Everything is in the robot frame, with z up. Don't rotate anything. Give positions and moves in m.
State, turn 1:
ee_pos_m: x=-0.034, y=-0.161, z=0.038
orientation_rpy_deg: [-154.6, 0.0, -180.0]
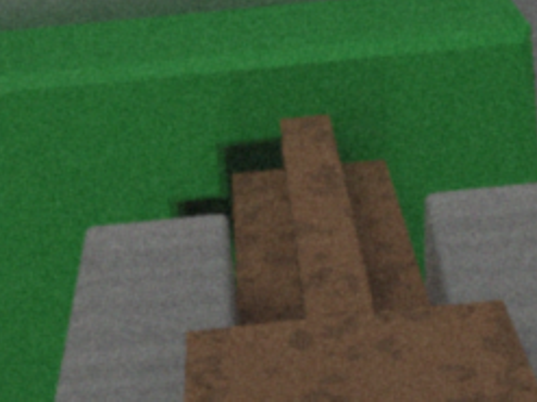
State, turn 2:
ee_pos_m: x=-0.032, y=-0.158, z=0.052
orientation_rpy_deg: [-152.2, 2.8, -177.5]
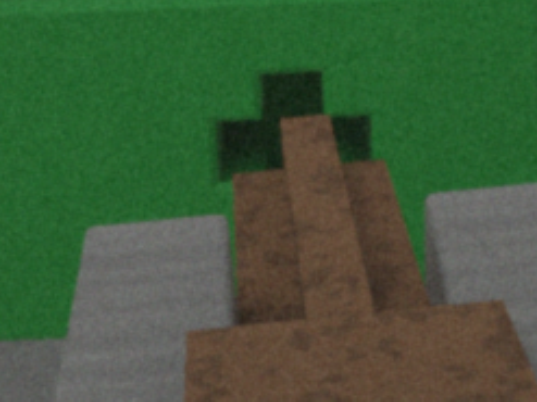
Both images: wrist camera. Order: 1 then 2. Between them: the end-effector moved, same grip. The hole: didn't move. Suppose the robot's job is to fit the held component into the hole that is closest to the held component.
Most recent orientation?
[-152.2, 2.8, -177.5]
